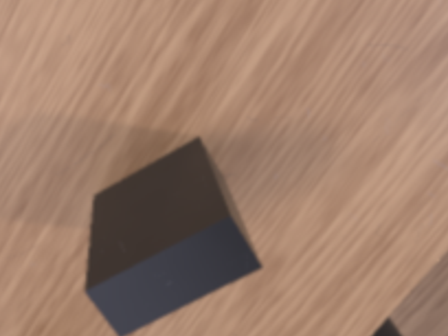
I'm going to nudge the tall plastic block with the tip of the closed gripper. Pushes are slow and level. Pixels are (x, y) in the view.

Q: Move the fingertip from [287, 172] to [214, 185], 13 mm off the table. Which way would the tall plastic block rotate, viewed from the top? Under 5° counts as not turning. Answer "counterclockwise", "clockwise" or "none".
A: none
